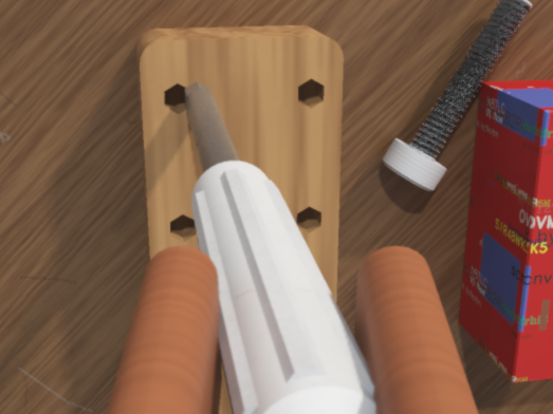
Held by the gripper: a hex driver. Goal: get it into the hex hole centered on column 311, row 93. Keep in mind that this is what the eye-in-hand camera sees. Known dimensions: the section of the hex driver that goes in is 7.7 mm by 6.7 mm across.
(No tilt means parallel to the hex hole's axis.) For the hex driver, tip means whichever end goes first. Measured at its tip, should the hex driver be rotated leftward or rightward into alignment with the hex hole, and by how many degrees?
Leftward, 2°

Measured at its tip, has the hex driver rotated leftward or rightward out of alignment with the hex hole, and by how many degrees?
Rightward, 2°

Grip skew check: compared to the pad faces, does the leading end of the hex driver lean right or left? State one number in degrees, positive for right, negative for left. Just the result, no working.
-9

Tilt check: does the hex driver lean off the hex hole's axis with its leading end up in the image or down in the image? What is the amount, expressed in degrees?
up, 1°

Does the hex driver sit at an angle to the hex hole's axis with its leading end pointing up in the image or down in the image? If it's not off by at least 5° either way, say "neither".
neither

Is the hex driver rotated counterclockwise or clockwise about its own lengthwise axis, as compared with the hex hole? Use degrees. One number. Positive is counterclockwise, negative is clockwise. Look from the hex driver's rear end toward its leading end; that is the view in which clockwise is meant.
0

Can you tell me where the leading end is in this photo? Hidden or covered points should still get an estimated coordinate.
[196, 95]

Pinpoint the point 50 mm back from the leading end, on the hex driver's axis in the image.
[214, 146]

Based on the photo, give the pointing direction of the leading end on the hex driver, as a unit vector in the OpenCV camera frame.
[-0.16, -0.36, 0.92]

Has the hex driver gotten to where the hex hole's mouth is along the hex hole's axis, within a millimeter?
yes

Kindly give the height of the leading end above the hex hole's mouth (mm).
0.3 mm

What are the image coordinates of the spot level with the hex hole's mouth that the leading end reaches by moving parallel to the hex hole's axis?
[196, 94]
